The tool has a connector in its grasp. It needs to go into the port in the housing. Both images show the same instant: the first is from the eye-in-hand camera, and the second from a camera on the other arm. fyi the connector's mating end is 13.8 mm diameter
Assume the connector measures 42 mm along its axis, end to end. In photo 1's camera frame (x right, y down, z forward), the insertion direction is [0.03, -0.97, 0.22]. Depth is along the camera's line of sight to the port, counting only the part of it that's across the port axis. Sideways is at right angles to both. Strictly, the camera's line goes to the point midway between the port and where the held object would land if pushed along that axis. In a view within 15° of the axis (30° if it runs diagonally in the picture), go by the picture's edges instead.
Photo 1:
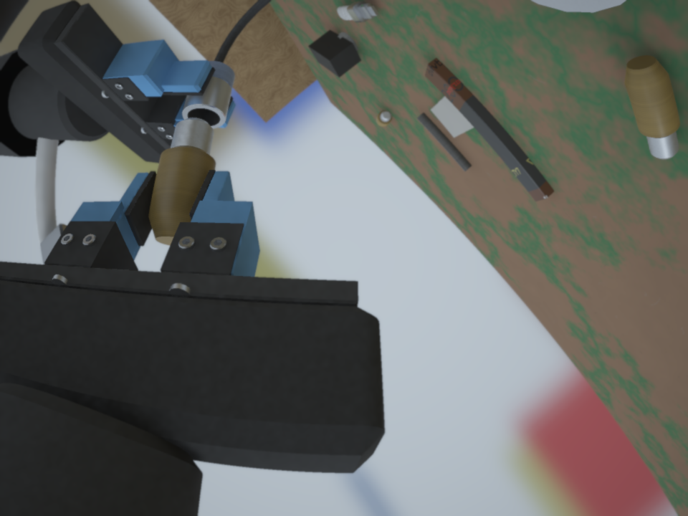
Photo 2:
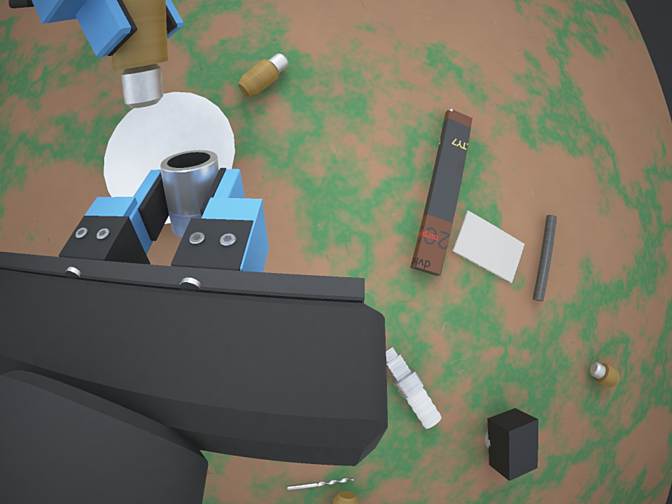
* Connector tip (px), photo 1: [195, 125]
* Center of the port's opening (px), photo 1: [203, 117]
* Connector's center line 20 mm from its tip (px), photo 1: [185, 177]
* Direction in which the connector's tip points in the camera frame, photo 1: [0.03, -0.97, 0.22]
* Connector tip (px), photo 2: [144, 104]
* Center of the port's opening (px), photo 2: [188, 159]
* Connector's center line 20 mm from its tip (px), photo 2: [139, 47]
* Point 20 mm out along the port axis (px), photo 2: [181, 98]
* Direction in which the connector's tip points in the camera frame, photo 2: [-0.04, 0.82, 0.57]
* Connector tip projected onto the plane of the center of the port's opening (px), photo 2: [151, 150]
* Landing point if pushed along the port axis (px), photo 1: [205, 86]
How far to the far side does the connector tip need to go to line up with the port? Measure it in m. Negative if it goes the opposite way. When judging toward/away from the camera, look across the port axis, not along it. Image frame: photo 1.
0.0214
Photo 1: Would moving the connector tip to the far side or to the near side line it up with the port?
Far side
